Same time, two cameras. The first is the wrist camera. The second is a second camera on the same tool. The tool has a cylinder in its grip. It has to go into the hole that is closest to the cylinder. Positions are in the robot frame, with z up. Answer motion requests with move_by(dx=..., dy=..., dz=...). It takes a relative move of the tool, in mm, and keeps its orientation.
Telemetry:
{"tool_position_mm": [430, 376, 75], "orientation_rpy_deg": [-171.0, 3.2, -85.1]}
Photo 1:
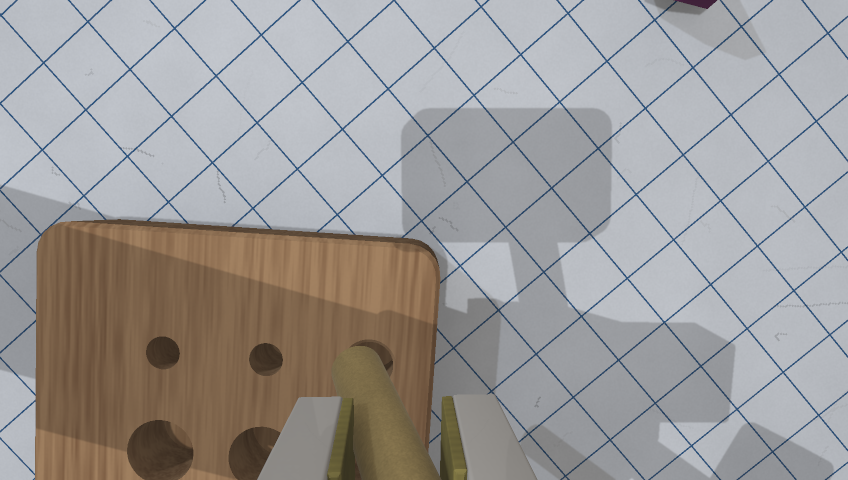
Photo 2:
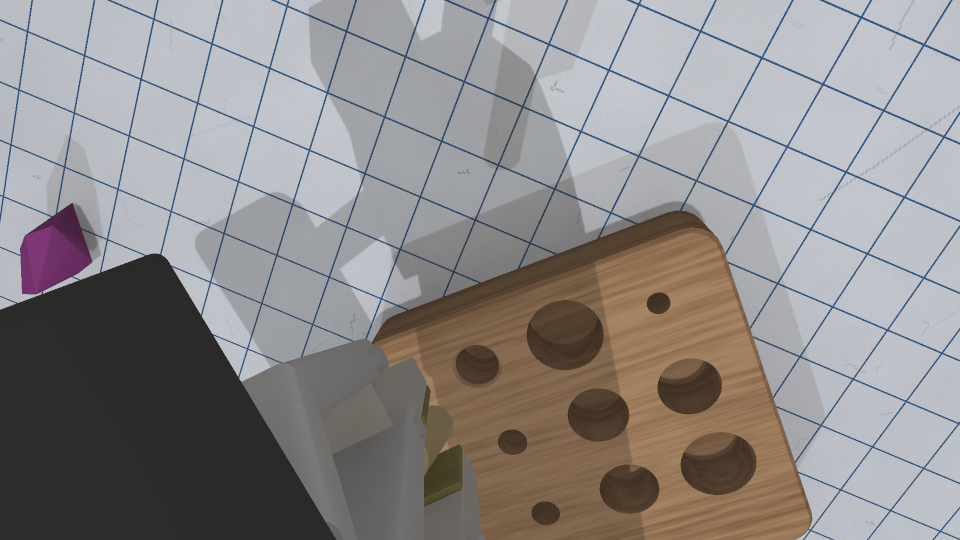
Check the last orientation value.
[-171.0, 3.2, -85.1]
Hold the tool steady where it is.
move_by(dx=0, dy=0, dz=0)
